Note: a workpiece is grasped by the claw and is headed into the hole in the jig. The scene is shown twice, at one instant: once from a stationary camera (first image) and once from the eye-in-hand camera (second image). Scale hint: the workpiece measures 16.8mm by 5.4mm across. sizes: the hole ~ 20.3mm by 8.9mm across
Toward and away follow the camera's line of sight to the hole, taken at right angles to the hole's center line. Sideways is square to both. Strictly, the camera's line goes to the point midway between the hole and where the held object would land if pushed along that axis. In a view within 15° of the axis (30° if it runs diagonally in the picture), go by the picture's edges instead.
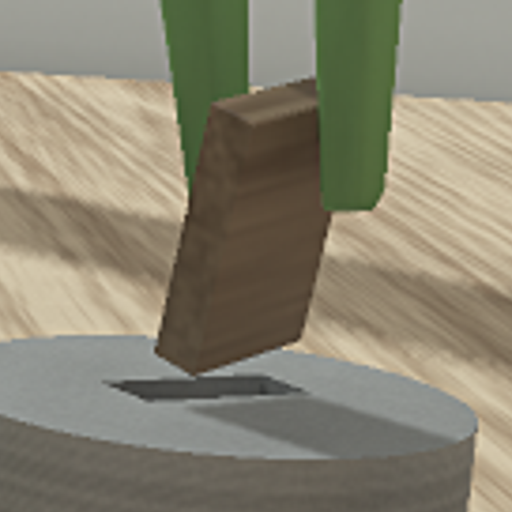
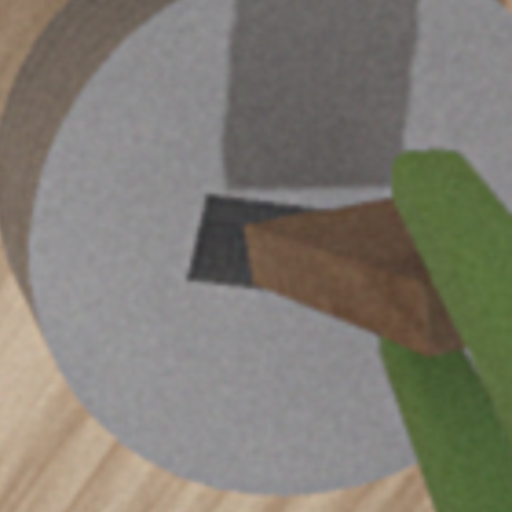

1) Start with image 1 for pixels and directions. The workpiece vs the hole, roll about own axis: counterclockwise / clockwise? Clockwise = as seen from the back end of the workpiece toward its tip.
Counterclockwise
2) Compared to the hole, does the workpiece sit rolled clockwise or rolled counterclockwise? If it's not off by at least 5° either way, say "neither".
Counterclockwise
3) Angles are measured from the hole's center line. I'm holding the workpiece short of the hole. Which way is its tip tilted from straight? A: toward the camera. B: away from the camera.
B
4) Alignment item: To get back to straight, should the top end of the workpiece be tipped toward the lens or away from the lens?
The top end should be tipped 15° away from the lens.
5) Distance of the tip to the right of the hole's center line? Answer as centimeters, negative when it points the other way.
0.17
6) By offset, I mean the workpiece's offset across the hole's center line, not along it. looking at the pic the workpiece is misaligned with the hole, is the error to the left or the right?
to the right
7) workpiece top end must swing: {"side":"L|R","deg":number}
{"side":"L","deg":7}
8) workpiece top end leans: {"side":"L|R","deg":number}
{"side":"R","deg":7}
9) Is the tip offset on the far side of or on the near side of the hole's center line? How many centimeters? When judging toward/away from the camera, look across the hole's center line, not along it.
Near side, 0.31 cm
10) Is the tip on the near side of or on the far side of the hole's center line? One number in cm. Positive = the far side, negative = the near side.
-0.31
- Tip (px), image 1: (227, 348)
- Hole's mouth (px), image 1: (206, 387)
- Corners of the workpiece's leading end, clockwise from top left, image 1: (153, 354), (260, 320), (300, 342), (193, 378)
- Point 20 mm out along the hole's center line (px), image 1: (225, 195)
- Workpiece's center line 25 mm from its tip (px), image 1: (281, 123)
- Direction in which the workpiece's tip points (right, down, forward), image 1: [-0.16, 0.88, 0.45]
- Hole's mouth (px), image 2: (298, 250)
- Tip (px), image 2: (333, 237)
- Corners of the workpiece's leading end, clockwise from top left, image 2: (243, 224), (411, 191), (421, 250), (252, 285)
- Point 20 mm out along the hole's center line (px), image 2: (396, 356)
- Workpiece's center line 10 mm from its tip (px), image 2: (394, 256)
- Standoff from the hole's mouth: 0.49 cm
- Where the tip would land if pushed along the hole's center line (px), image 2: (311, 215)
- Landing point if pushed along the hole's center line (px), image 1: (223, 395)
